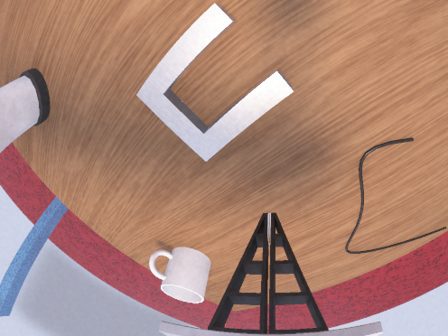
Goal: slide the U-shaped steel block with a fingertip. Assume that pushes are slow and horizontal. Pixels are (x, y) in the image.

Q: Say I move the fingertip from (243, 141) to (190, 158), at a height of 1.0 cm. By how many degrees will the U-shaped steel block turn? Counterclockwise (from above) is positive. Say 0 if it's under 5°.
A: -12
